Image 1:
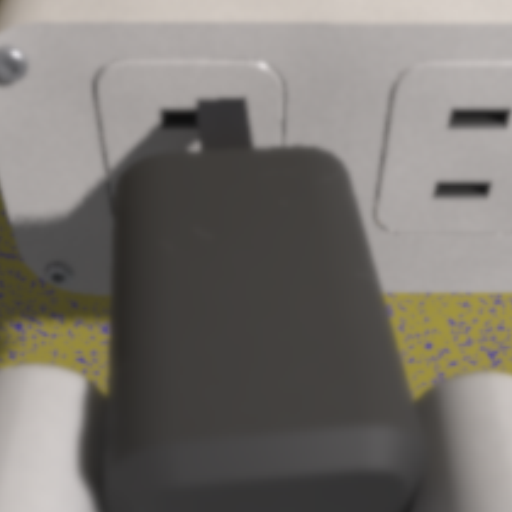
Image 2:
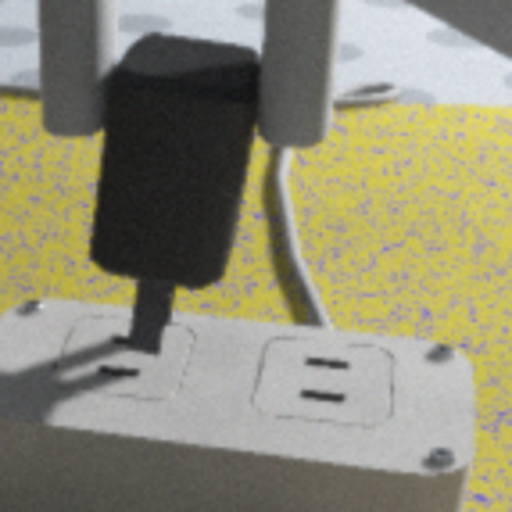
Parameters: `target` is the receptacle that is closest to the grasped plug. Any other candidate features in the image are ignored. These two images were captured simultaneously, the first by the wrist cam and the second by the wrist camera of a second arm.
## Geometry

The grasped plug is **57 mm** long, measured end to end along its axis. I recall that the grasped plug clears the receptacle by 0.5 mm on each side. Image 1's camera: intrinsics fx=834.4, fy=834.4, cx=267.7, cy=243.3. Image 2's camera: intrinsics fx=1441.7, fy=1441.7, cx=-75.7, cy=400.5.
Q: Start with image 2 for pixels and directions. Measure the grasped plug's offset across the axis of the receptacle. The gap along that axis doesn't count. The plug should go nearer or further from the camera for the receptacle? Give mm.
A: Nearer, 4 mm.

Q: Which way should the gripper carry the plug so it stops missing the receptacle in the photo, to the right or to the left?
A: It should carry it to the left.

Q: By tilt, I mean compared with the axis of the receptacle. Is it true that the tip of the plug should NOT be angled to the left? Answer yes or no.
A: yes

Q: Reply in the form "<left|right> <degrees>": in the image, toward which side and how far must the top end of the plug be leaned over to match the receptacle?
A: left 5

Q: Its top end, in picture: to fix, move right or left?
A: left
